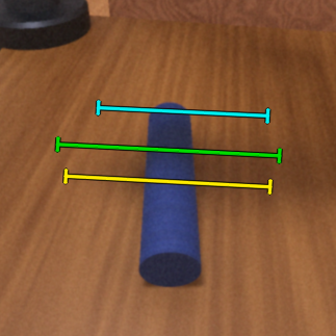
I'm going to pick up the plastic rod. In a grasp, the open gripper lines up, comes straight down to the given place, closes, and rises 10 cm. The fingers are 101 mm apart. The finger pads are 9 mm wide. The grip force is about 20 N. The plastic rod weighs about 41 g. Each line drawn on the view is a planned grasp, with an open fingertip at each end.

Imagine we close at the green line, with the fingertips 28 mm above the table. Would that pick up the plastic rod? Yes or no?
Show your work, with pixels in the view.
Open fingertips: (57, 144) and (279, 155)
Way in: clear.
Between the pads: nothing. They close 4 mm short of it.
Answer: No
